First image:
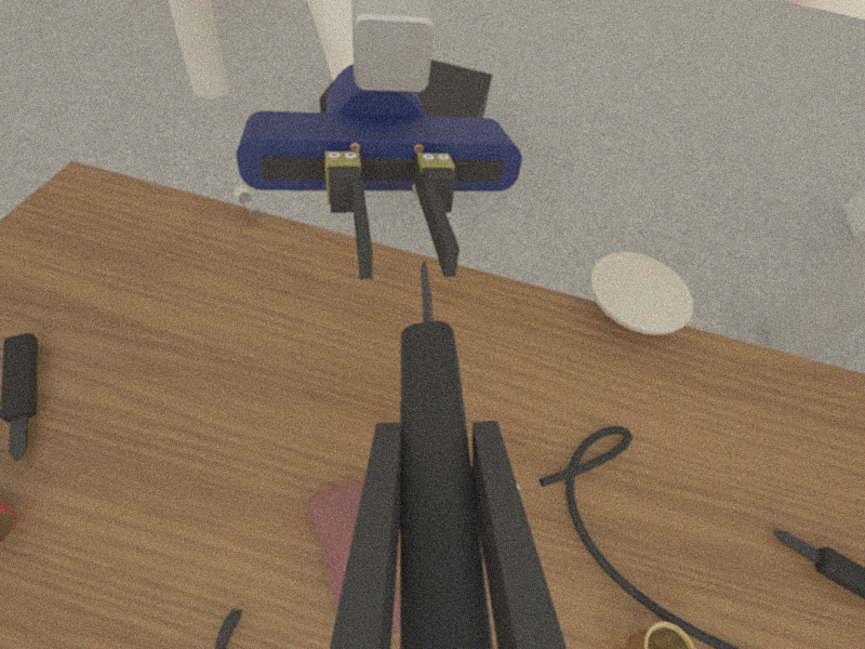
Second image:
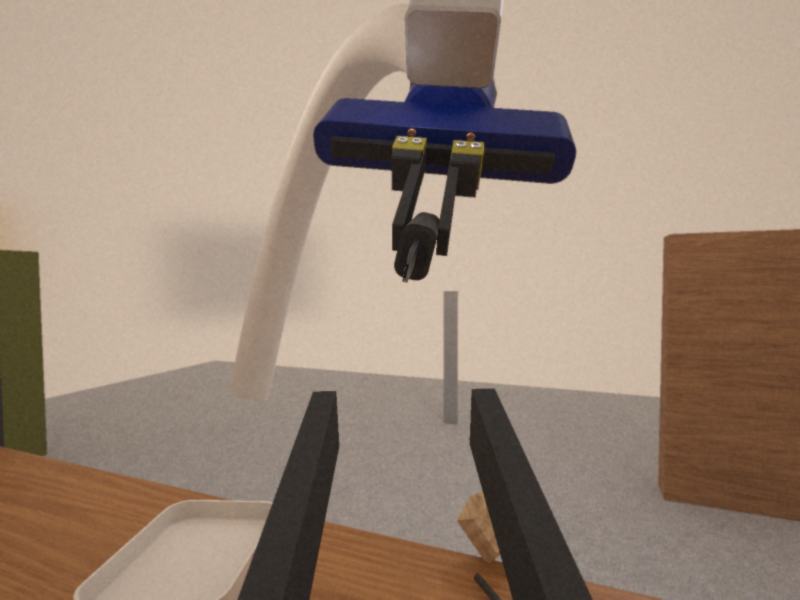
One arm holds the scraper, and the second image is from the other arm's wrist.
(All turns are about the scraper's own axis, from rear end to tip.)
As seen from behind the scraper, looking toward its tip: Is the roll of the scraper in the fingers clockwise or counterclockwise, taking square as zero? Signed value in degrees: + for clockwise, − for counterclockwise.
-8
